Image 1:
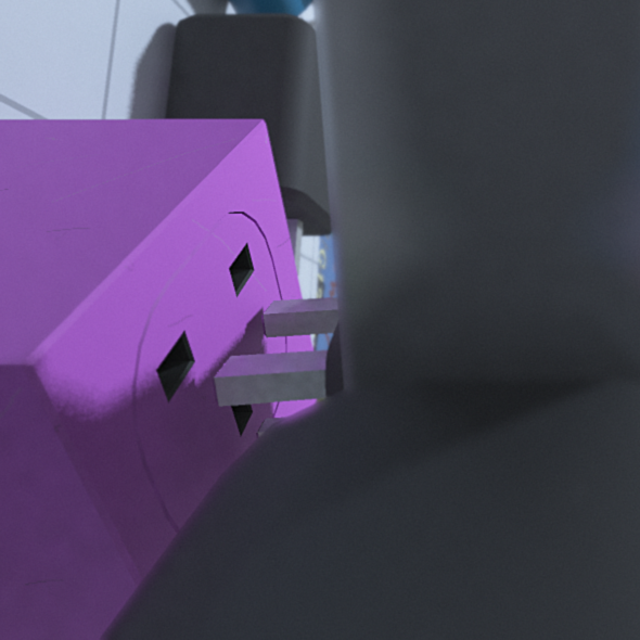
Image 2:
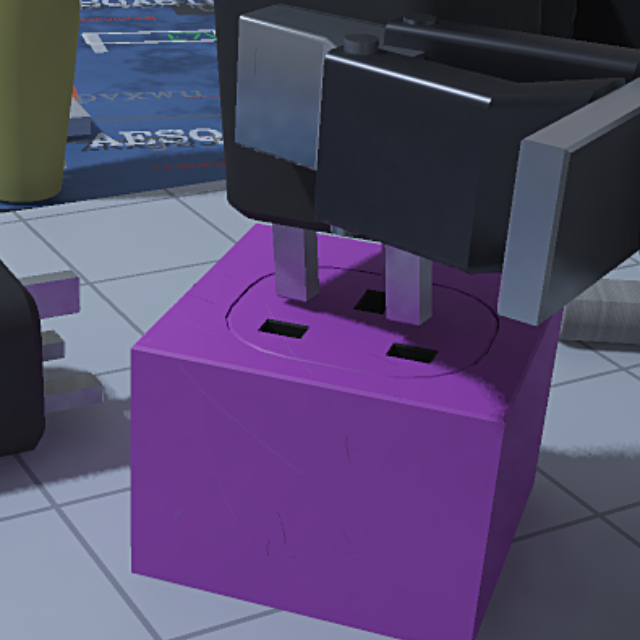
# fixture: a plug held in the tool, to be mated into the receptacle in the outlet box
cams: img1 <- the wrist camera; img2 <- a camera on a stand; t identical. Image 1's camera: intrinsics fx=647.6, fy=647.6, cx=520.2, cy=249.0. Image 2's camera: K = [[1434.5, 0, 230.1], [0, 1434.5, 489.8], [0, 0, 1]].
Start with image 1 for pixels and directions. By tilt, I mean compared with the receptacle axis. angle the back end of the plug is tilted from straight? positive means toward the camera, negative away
-5°

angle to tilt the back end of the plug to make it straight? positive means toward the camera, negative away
+5°

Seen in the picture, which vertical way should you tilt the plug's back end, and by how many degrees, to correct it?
Down, 4°

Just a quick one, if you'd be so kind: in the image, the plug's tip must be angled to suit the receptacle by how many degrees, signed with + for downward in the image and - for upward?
-4°

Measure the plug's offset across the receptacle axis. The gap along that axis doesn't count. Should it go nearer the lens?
Yes

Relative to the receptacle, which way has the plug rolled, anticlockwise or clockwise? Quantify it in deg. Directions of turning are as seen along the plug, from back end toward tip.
16° clockwise

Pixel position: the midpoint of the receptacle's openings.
x=228, y=364

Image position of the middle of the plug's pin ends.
x=255, y=404

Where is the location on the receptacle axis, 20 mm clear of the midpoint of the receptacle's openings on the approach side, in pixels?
x=365, y=364

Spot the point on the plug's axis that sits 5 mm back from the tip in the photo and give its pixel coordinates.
x=289, y=402

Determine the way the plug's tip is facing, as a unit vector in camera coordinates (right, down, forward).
[-0.99, 0.05, -0.09]

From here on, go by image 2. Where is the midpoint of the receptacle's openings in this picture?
x=363, y=318

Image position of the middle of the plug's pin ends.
x=381, y=289

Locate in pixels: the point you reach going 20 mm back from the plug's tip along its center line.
x=379, y=176

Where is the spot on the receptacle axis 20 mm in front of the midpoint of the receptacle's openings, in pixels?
x=373, y=206

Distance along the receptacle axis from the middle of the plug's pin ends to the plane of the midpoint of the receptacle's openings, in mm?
2.8 mm

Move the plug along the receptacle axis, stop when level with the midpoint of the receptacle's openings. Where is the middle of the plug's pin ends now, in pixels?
x=379, y=303

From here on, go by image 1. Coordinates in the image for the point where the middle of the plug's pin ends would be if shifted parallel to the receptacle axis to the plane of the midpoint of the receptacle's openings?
x=236, y=404

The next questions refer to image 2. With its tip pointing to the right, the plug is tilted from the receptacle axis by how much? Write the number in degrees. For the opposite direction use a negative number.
+6

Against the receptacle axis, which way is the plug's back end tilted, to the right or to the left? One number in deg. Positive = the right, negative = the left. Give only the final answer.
-6

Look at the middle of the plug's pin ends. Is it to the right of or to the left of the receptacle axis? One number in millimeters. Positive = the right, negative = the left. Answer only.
+2.6
